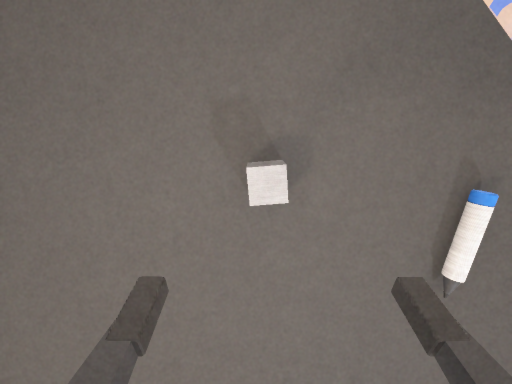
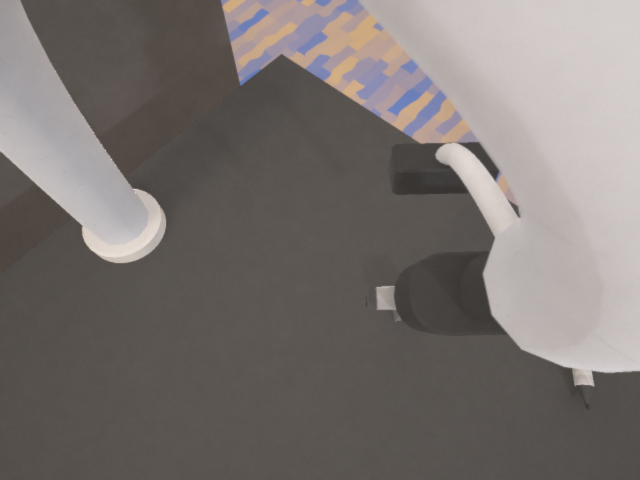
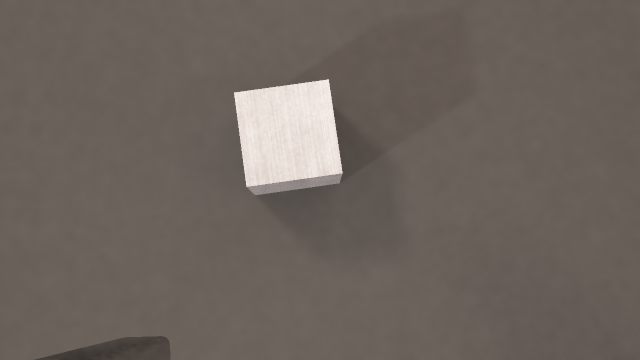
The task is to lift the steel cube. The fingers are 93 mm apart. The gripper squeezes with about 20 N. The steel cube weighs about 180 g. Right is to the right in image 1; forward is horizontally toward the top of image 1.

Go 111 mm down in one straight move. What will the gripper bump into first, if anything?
The table
